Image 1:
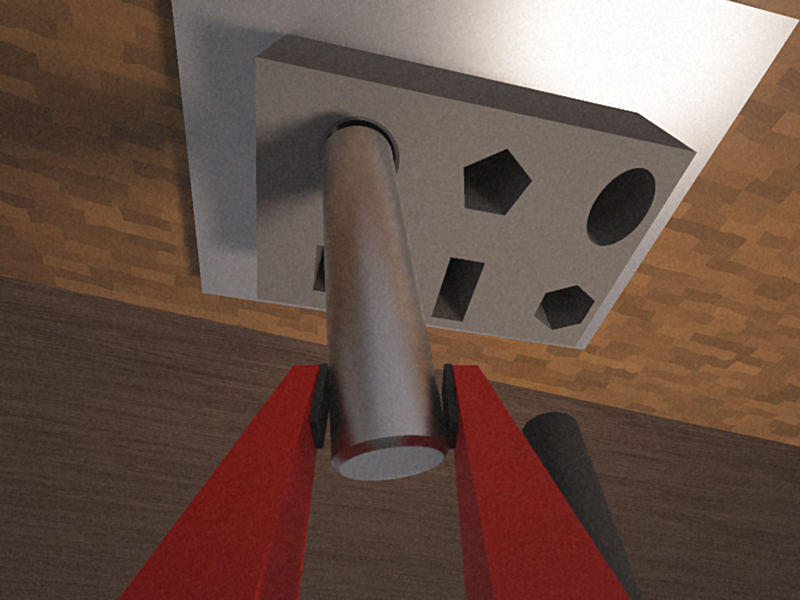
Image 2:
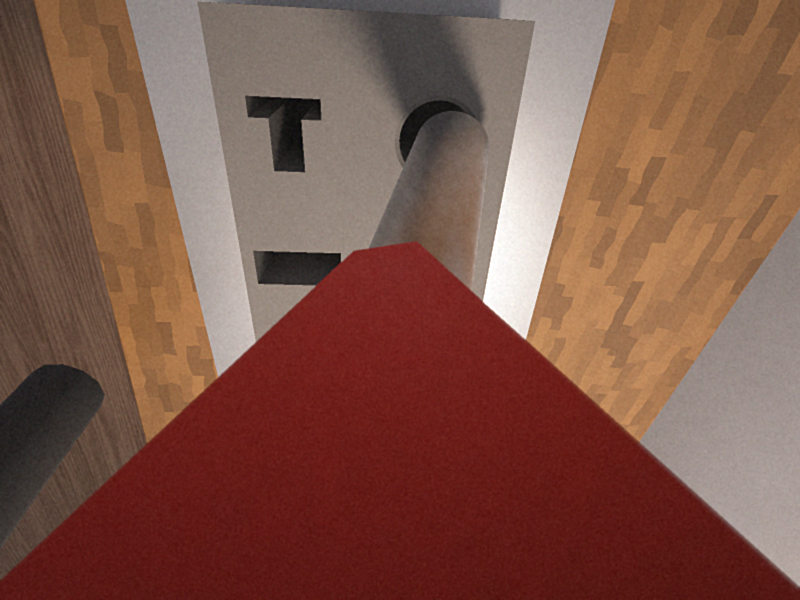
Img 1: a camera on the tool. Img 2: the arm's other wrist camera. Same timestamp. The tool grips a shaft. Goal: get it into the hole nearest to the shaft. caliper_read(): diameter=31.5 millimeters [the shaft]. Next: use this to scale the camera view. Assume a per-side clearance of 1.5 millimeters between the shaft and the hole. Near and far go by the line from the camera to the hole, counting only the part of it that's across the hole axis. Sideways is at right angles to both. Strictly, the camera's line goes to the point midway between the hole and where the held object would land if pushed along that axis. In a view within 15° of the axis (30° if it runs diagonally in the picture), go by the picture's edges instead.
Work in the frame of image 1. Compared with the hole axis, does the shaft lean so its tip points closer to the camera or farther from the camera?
closer
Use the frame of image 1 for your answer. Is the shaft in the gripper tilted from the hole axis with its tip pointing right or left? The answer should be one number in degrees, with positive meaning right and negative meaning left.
-11
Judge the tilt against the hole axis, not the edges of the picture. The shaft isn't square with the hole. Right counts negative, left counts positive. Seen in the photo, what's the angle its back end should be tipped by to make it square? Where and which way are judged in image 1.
11°
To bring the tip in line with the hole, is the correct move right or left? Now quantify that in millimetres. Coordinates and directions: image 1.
1 mm right
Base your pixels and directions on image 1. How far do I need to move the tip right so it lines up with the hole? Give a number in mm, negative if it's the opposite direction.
1
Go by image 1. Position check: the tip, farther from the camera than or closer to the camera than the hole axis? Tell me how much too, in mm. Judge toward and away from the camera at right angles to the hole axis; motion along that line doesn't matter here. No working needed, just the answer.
5 mm closer
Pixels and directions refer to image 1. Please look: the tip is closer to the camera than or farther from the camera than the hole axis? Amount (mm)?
5 mm closer
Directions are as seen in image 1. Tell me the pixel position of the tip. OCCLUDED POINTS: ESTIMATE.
(356, 156)
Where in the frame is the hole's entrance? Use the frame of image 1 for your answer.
(358, 158)
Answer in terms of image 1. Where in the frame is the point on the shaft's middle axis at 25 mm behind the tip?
(360, 192)
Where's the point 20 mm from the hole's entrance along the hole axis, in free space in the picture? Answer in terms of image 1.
(355, 175)
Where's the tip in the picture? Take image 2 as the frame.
(452, 147)
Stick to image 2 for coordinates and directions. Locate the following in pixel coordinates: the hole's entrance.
(437, 142)
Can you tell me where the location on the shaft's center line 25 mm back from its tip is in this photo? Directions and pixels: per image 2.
(444, 174)
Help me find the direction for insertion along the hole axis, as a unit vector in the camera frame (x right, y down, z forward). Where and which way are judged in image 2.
[-0.03, -0.55, 0.83]
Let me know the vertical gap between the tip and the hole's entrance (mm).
11
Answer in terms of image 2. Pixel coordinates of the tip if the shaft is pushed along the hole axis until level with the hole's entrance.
(449, 140)
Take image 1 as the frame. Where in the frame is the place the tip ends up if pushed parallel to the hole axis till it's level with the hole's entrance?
(358, 147)
